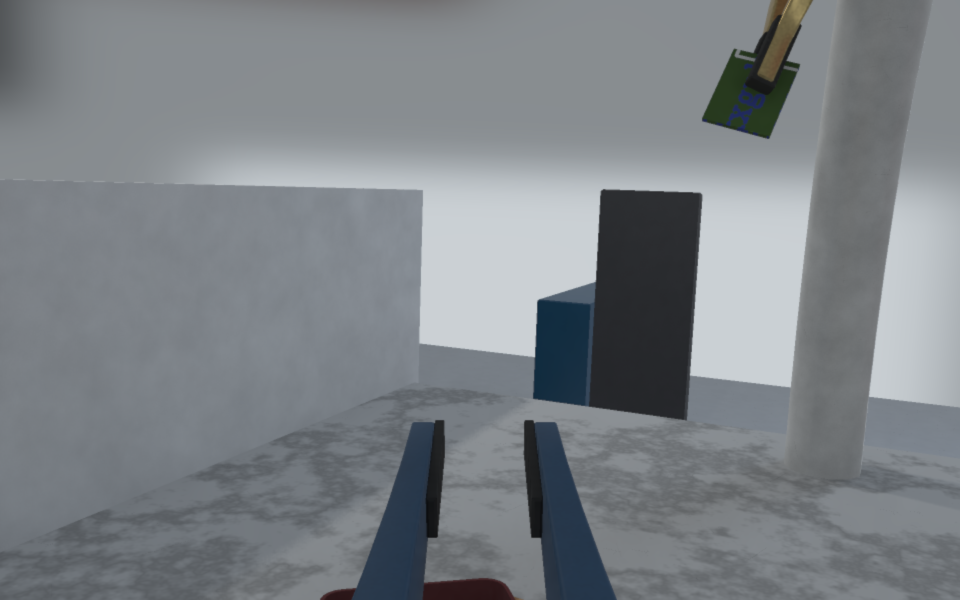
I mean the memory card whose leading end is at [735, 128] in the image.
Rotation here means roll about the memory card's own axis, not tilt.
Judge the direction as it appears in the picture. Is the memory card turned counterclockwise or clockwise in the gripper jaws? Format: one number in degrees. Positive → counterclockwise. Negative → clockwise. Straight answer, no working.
20

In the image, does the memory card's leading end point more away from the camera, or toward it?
toward
